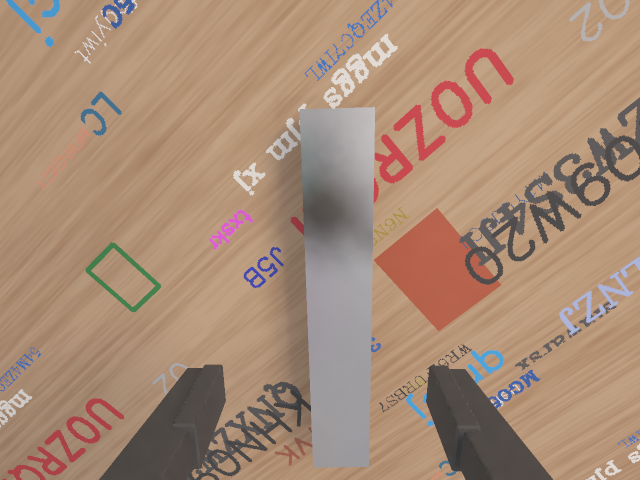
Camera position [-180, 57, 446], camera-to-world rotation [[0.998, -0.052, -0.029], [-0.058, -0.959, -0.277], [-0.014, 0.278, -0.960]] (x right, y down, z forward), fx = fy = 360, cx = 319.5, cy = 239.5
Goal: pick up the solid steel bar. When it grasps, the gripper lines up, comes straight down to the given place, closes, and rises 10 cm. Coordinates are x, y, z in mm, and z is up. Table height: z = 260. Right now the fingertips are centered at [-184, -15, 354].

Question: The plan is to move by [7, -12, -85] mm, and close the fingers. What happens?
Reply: It's held firmly, and lifts cleanly.

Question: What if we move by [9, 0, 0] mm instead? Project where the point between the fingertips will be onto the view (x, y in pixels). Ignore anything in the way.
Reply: [356, 382]

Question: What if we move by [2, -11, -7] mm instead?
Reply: [332, 398]

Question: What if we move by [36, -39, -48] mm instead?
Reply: [409, 384]

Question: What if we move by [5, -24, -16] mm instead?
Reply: [344, 410]
